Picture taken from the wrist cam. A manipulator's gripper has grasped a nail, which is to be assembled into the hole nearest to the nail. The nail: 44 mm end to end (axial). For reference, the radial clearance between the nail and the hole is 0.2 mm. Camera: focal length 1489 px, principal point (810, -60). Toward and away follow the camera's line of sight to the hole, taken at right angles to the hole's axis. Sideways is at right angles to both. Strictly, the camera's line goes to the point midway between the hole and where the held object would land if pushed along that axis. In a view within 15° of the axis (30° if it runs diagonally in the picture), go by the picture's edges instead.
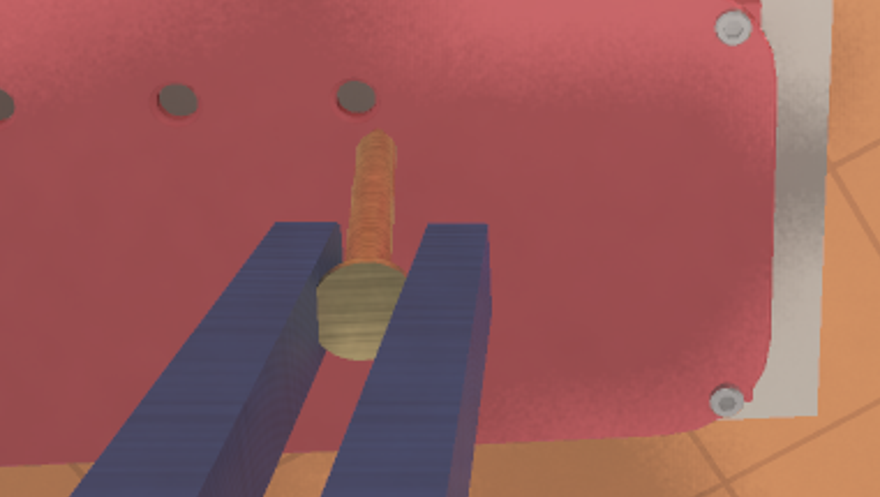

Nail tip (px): (378, 130)
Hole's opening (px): (354, 101)
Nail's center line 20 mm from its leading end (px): (372, 200)
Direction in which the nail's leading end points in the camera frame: [-0.25, -0.23, 0.94]
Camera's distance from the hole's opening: 18.0 cm
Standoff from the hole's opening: 3.1 mm
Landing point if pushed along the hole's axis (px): (382, 119)
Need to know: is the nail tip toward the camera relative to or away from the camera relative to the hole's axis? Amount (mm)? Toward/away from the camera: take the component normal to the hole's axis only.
1.0 mm away
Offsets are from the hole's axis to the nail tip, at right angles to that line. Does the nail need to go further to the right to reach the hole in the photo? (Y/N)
N
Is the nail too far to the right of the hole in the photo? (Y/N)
Y
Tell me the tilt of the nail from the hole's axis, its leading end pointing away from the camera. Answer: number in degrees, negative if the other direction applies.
6.2
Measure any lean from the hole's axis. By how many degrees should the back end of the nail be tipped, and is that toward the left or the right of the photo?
5.3°, toward the left.
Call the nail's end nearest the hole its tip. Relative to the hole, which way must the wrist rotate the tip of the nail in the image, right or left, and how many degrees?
Right, 5.3 degrees
